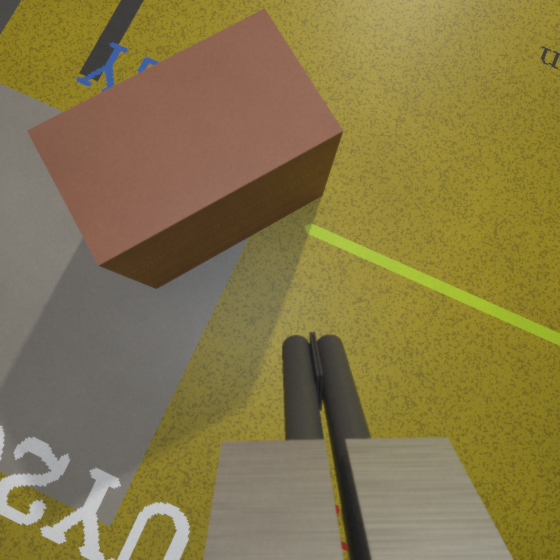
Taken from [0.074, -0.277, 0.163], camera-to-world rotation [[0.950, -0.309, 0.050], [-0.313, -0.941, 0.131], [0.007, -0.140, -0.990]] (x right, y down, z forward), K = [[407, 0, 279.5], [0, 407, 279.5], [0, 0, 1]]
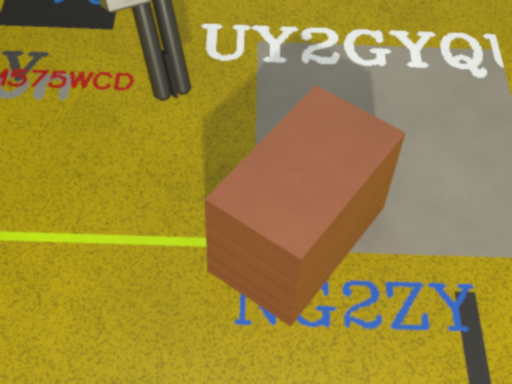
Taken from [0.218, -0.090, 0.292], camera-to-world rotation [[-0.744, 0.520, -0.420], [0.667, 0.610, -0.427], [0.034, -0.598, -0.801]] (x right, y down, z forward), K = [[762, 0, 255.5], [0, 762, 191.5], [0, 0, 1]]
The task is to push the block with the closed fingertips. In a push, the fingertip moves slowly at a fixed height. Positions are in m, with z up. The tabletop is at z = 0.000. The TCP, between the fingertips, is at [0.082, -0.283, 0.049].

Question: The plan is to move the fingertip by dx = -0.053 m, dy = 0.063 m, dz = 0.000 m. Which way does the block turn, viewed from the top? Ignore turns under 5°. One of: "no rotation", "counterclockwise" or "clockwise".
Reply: clockwise
